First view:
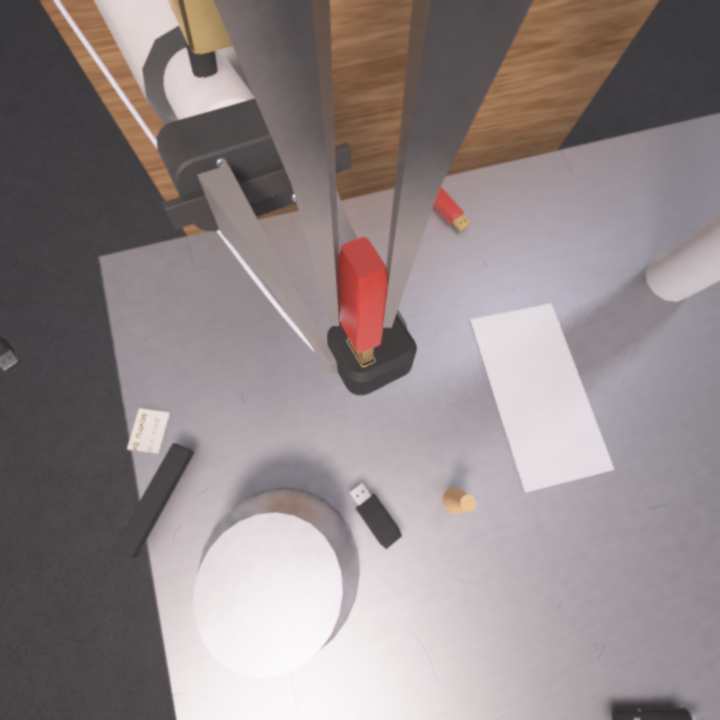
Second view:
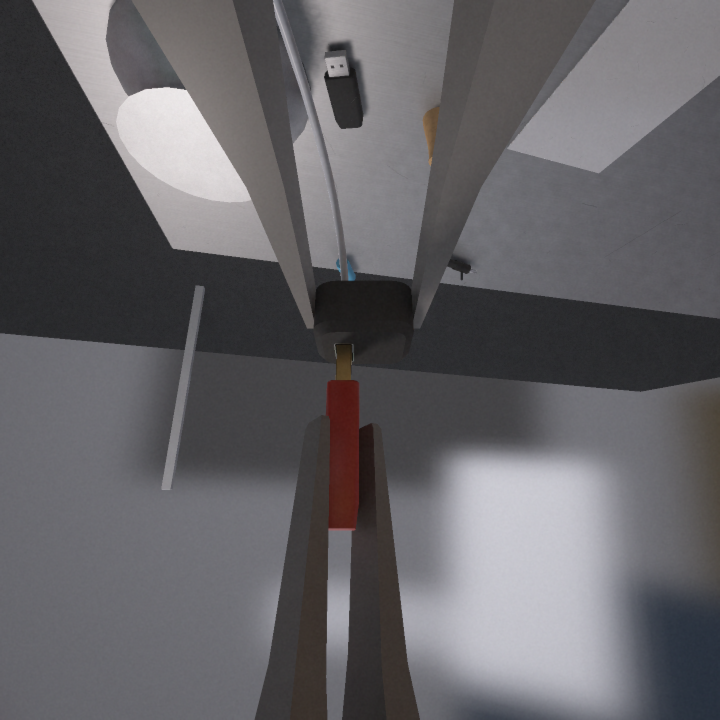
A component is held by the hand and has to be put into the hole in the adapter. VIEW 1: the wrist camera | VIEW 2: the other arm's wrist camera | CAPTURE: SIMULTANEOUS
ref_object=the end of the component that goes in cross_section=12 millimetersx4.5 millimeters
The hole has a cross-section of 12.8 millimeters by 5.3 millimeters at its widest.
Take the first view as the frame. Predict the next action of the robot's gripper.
It's lined up and straight, so push it straight in.

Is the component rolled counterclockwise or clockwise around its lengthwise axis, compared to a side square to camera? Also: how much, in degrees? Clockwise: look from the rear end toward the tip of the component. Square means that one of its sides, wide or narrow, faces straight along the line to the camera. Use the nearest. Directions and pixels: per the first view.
Counterclockwise, 28°

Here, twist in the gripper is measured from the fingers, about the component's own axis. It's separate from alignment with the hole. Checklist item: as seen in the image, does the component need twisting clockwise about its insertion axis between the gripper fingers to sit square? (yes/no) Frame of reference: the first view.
Yes

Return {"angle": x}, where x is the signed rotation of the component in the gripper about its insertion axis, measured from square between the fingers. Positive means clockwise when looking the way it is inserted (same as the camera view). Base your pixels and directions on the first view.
{"angle": -28}

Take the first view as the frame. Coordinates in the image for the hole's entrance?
[360, 350]

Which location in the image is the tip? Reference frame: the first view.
[360, 349]

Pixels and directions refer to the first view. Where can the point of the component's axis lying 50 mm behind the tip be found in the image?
[363, 260]

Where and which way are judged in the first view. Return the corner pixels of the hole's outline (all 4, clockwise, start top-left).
[346, 340], [359, 334], [375, 360], [362, 366]

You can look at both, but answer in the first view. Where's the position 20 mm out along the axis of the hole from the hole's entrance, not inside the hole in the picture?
[361, 321]

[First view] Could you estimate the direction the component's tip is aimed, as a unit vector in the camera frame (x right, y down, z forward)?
[-0.02, 0.46, 0.89]

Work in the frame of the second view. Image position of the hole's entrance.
[344, 352]

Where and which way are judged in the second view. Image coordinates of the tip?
[344, 352]

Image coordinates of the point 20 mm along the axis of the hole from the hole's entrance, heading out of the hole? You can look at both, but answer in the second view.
[343, 413]

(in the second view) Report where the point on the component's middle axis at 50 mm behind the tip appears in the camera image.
[340, 523]

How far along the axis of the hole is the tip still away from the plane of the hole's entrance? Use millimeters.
0.1 mm

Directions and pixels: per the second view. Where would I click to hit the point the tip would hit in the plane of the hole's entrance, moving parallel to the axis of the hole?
[344, 352]

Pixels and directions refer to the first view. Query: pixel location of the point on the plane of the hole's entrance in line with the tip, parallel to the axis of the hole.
[360, 349]
